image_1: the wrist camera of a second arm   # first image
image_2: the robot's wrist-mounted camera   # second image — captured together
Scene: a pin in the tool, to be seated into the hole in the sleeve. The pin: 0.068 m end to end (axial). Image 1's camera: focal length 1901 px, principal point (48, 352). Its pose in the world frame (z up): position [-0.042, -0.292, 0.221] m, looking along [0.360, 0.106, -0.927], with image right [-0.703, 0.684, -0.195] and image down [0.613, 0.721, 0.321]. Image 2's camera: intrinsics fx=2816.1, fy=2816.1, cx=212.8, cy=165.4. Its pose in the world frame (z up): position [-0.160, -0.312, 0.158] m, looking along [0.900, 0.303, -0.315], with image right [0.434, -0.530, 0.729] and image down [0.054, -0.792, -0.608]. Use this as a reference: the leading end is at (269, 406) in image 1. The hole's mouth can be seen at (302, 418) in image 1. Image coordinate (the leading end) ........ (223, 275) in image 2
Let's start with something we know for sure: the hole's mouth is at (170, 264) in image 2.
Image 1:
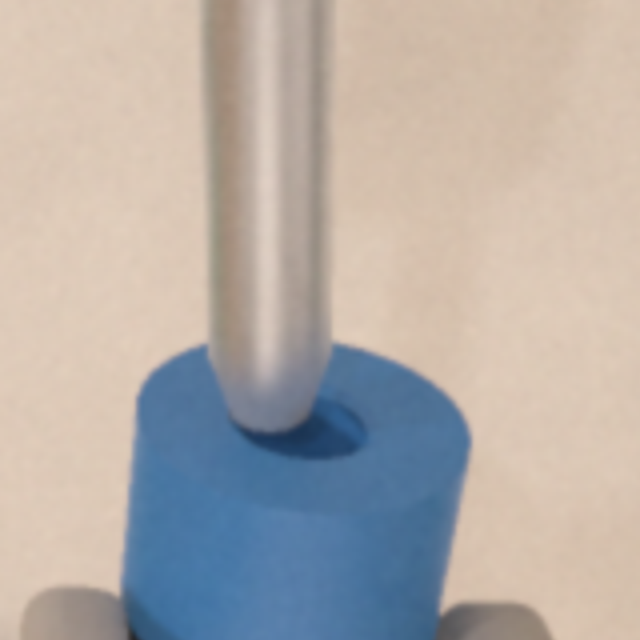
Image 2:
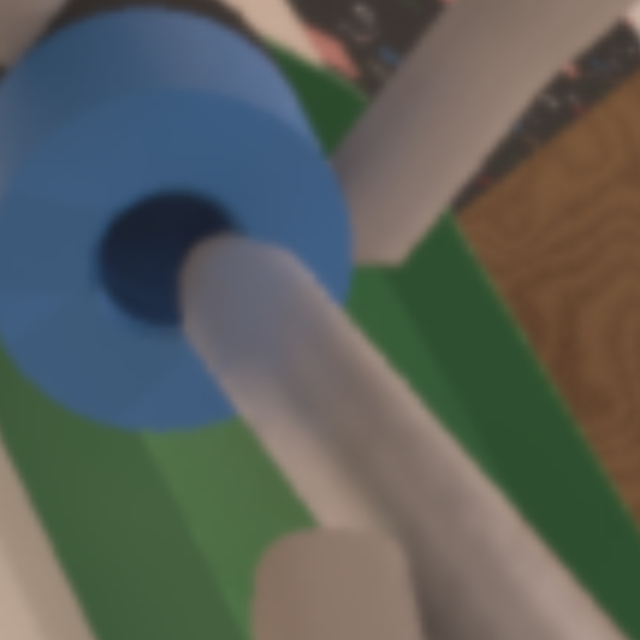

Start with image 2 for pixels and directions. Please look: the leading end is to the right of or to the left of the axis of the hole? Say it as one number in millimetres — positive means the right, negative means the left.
2.8

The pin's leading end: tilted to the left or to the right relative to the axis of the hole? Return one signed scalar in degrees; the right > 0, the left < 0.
-9

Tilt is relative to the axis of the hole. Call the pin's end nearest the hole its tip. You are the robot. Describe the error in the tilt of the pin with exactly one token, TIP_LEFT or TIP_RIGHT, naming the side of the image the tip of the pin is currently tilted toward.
TIP_LEFT

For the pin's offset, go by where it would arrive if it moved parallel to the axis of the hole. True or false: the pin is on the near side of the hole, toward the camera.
False

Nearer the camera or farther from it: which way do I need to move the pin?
Nearer the camera.
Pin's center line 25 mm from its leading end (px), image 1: (267, 75)
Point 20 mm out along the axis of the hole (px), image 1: (339, 152)
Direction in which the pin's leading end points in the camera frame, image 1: [0.07, 0.81, 0.58]
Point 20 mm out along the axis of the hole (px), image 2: (217, 405)
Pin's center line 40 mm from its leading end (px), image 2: (467, 584)
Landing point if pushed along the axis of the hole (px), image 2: (218, 264)
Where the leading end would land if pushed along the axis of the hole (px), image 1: (266, 428)

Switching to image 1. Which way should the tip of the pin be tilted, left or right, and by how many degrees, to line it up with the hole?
Left, 6 degrees

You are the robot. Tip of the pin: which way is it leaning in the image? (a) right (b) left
a
